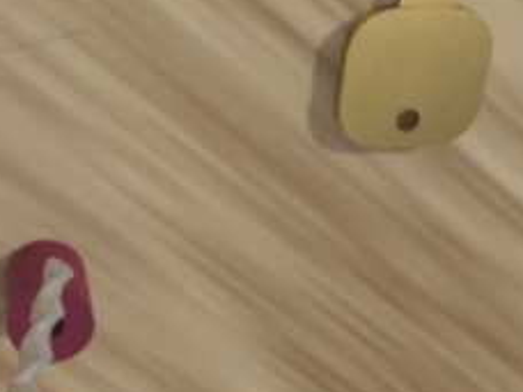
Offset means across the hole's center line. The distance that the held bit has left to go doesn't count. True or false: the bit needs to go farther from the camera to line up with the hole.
True

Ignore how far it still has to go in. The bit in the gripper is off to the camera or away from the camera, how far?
To the camera, 19.9 mm.

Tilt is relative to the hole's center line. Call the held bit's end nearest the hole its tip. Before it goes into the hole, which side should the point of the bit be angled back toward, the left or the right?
It should be angled back toward the left.

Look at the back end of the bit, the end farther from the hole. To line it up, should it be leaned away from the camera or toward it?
Away

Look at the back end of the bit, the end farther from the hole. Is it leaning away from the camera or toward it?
Toward it

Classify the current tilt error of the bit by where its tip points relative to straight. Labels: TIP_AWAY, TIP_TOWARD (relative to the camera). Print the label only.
TIP_AWAY

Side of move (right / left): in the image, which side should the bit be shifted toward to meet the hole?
Left

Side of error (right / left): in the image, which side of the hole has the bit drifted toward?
Right

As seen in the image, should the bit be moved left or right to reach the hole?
Left
